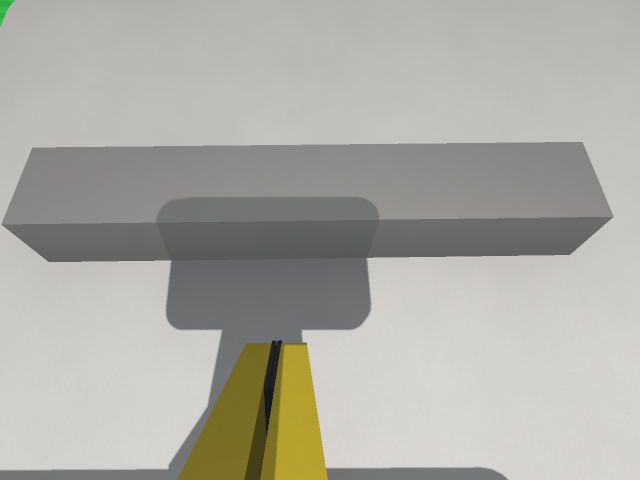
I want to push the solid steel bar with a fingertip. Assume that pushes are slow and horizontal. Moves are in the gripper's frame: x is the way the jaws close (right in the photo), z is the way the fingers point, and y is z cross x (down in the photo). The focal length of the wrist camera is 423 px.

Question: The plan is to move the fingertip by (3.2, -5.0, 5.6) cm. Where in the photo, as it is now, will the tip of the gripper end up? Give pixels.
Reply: (381, 141)

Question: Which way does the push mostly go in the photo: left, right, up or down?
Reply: up

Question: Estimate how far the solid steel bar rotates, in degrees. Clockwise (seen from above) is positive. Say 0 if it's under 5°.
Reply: -21
